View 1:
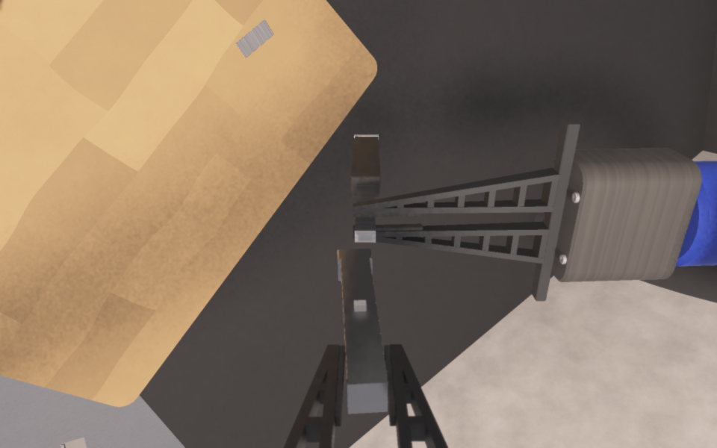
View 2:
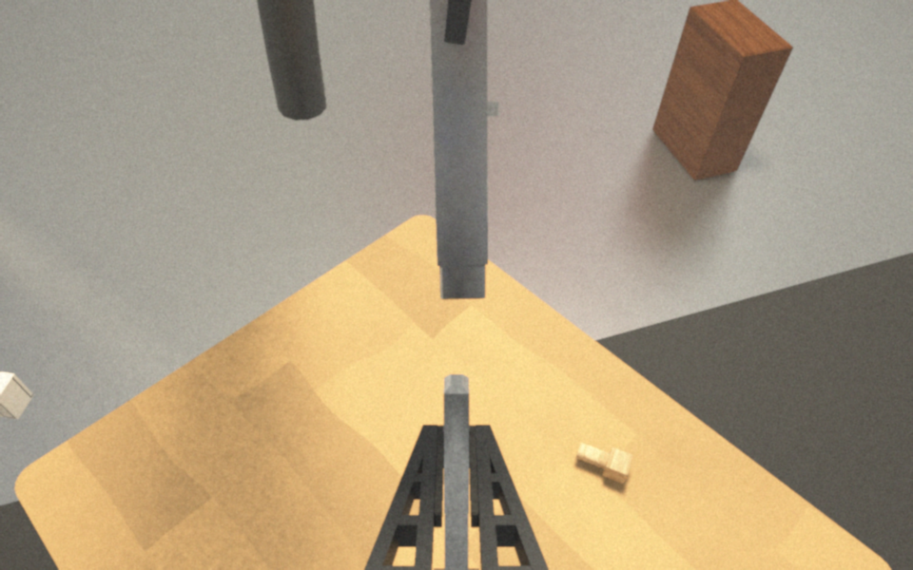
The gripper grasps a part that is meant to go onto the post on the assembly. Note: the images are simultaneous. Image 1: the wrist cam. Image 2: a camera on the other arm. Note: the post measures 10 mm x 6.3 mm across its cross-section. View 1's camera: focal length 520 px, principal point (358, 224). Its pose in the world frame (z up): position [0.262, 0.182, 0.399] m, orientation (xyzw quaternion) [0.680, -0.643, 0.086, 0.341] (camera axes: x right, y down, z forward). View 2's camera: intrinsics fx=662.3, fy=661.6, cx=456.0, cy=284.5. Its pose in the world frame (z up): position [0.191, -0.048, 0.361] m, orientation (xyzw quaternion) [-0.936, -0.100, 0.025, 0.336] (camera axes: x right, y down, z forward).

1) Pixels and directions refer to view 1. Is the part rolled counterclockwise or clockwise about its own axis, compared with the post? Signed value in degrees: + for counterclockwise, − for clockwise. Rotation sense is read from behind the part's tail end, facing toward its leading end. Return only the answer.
1

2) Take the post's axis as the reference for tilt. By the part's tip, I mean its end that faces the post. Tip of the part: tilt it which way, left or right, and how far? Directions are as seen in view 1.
4° to the right

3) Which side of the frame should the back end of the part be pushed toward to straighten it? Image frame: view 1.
Left

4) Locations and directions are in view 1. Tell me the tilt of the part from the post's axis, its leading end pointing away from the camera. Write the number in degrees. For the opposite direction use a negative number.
-1

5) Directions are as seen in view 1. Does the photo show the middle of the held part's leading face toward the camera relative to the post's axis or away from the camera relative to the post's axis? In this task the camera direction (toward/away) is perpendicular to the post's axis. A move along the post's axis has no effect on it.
Toward

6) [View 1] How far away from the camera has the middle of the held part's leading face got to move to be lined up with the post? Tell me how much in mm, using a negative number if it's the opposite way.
1.3

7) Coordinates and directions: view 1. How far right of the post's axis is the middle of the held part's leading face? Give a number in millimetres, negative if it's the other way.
-4.7
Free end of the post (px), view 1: (365, 238)
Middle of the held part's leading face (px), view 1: (354, 259)
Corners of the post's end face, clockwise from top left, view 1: (357, 235), (372, 235), (372, 241), (357, 241)
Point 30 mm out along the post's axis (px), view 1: (364, 271)
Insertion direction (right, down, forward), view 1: [0.02, -0.45, 0.89]
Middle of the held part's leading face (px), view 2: (462, 289)
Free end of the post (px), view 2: (456, 379)
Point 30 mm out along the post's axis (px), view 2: (456, 264)
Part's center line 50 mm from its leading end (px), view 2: (459, 79)
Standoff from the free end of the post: 22.4 mm
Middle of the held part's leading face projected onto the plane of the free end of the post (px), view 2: (462, 372)
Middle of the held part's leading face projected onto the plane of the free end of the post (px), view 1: (355, 235)

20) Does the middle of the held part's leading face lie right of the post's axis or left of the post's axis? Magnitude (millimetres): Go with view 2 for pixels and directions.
Right, 1.4 mm

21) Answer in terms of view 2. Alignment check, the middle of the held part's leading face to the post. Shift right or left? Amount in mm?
Left, 1.4 mm
